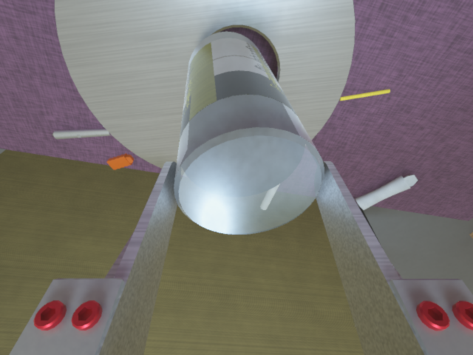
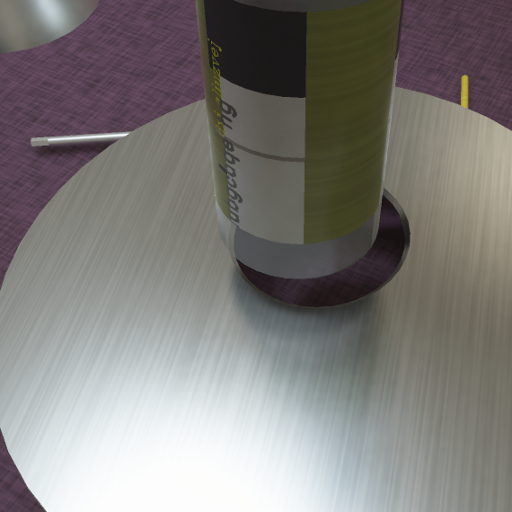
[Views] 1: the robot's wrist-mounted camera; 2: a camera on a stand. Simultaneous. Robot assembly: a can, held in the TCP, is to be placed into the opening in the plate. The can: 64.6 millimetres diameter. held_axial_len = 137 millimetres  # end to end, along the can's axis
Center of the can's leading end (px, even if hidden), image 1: (226, 74)
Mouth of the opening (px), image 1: (237, 74)
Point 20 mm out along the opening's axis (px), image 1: (237, 82)
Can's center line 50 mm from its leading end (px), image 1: (232, 101)
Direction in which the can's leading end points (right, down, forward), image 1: [-0.11, -0.69, 0.71]
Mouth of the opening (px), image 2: (318, 233)
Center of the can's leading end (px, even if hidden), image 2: (298, 222)
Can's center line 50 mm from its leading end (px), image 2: (299, 121)
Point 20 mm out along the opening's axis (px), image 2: (317, 201)
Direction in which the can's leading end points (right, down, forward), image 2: [-0.02, 0.68, 0.74]
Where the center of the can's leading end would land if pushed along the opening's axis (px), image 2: (300, 247)
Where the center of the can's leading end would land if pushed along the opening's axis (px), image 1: (227, 68)

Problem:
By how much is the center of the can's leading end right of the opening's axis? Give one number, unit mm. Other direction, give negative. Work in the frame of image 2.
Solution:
-8

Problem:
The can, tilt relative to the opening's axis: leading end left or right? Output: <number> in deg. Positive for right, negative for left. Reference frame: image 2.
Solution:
-4

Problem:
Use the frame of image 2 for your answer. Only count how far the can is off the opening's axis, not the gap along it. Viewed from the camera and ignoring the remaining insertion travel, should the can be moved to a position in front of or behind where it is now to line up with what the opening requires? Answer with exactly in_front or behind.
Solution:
behind

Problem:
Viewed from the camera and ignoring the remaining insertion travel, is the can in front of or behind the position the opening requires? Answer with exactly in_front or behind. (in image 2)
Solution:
in_front

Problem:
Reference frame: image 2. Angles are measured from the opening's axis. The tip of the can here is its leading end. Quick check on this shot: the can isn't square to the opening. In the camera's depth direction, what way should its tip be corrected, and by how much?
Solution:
Away from the camera, 5°

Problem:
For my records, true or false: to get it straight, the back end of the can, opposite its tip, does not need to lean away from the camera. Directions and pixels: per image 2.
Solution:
True

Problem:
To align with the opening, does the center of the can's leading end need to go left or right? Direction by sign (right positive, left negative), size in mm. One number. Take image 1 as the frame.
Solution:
10
